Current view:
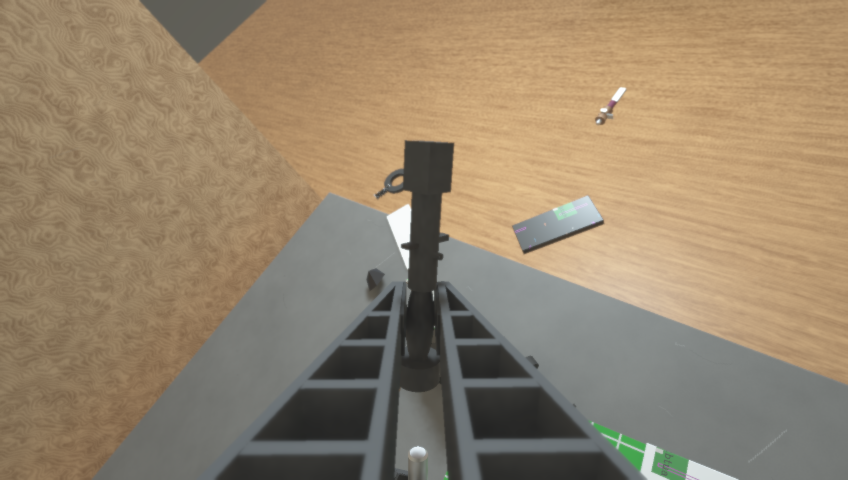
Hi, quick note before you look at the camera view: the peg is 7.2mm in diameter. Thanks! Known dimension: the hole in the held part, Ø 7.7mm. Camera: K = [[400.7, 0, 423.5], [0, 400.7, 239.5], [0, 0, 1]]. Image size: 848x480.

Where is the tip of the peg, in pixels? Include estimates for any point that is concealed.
[417, 452]
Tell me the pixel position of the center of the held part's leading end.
[417, 378]
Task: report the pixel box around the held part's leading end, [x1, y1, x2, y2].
[394, 366, 439, 392]
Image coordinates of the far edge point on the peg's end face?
[417, 446]
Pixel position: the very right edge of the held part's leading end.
[439, 379]
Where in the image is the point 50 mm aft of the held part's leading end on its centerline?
[424, 237]
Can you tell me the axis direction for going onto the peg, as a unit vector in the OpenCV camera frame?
[0.00, 0.97, 0.24]
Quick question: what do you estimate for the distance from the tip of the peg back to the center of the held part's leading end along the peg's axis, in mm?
27.7 mm
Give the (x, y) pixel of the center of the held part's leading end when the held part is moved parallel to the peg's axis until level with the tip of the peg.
[417, 447]
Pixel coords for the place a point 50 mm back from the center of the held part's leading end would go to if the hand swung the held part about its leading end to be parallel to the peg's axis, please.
[416, 236]
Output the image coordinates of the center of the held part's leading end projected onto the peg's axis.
[417, 383]
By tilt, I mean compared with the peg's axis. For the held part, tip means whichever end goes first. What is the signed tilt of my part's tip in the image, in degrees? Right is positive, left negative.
-3°
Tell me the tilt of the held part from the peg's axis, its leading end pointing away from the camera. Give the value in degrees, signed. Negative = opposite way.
+1
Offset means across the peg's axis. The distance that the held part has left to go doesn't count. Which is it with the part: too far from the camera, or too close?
Too far from the camera, 2.5 mm.
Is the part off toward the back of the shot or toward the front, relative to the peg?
Toward the back
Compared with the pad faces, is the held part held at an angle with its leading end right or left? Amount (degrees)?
Left, 3°
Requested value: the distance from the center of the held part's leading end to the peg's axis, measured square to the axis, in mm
2.5 mm
